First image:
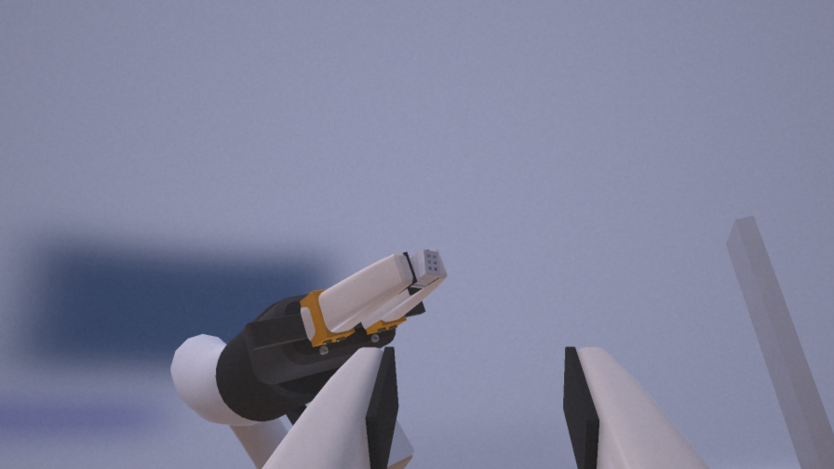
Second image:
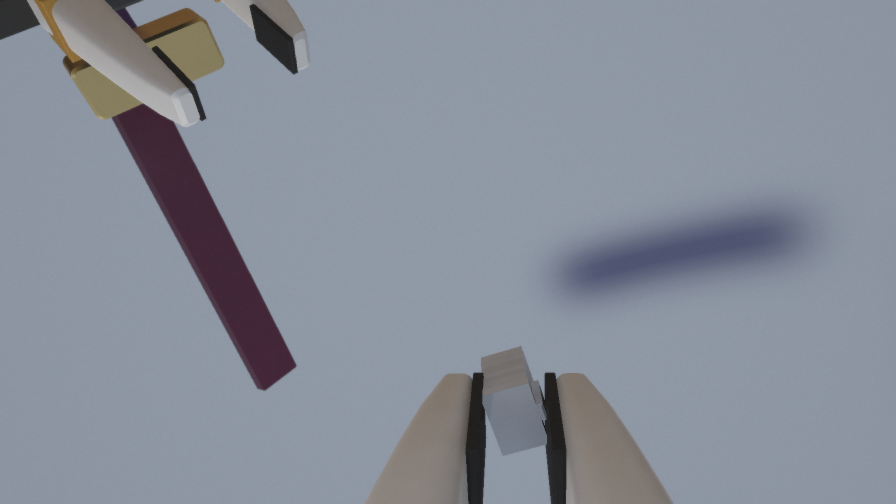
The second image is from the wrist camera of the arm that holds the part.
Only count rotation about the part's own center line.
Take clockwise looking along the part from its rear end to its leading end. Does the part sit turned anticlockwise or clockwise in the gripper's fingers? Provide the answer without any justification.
Anticlockwise
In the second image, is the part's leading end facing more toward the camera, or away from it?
Away
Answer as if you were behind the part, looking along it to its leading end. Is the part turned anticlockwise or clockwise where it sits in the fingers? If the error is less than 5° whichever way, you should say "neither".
Anticlockwise
